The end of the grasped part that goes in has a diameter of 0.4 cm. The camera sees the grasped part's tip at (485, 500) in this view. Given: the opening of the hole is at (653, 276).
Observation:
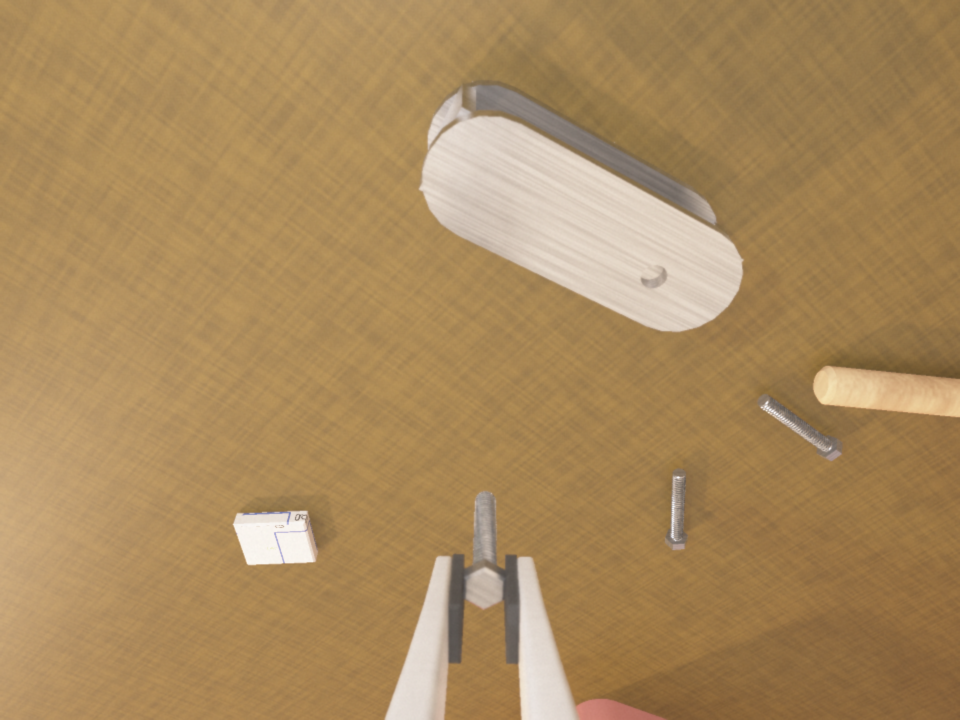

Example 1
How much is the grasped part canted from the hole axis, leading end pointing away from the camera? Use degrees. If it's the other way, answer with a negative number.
21

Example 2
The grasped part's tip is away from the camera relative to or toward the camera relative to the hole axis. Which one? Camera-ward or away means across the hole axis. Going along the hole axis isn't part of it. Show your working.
Leading end at (485, 500), hole at (653, 276)
Gap along the axis ≈ 35.0 mm
Pushed straight in, it lands at (483, 386)
Its miss has a component of 78.1 px away from the camera
Scale that way ≈ 3.75 px/mm
Offset = 78.1 / 3.75 = 20.8 mm
Answer: Away

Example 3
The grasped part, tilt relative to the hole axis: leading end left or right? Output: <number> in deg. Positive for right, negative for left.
-3

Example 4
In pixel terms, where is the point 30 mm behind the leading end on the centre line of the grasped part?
(484, 586)

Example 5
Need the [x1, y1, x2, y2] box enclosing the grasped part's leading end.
[475, 490, 495, 509]

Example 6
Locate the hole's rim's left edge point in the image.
(640, 279)

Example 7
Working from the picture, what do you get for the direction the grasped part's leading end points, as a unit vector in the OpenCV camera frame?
[0.00, -0.25, 0.97]

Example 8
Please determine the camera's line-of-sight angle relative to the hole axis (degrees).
32°

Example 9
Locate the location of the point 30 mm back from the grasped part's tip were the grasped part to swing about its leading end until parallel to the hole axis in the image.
(487, 641)

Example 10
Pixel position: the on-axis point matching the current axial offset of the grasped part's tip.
(694, 380)
